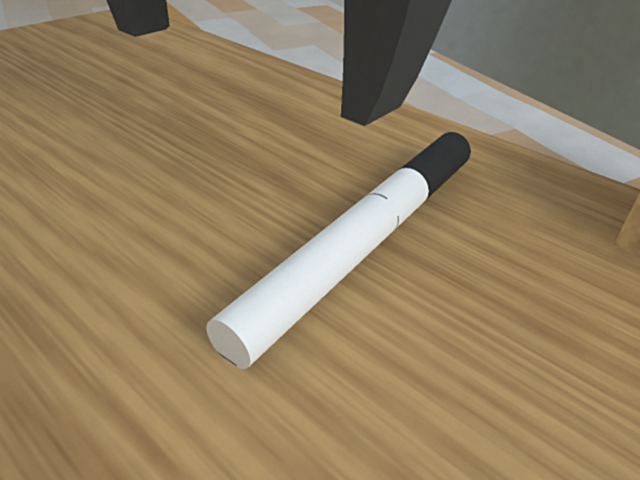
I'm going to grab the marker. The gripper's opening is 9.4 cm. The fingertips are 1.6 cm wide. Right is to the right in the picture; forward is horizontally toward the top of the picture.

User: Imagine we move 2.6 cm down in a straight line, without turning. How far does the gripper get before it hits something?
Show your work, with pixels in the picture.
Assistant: Path of the gripper's tip: (240, 66) to (245, 141)
Height above the table: 5.7 cm to 3.0 cm
Nothing is in the way.
Answer: All the way
